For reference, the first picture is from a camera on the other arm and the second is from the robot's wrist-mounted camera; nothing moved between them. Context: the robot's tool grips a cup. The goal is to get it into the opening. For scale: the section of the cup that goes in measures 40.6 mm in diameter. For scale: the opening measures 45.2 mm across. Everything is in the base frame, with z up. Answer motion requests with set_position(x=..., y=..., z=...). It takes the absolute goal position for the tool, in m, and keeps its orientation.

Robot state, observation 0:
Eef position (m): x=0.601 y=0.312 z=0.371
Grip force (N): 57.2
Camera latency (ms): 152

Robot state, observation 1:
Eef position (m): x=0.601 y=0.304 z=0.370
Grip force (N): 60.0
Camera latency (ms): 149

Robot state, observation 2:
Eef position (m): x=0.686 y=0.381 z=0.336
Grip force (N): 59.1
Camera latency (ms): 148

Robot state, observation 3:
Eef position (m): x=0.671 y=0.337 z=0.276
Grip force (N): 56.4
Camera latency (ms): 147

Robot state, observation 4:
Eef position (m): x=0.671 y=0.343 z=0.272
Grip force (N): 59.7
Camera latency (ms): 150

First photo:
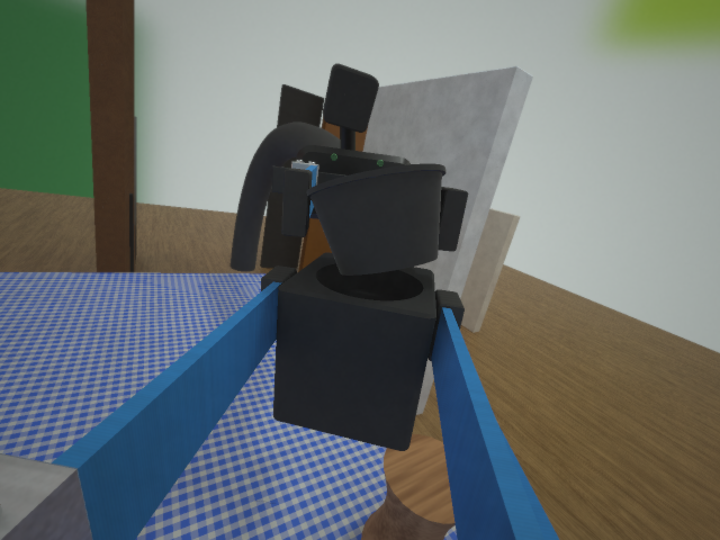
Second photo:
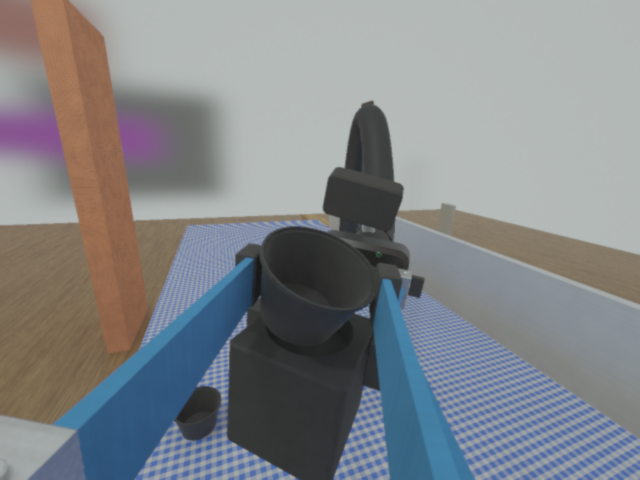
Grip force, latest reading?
59.7 N
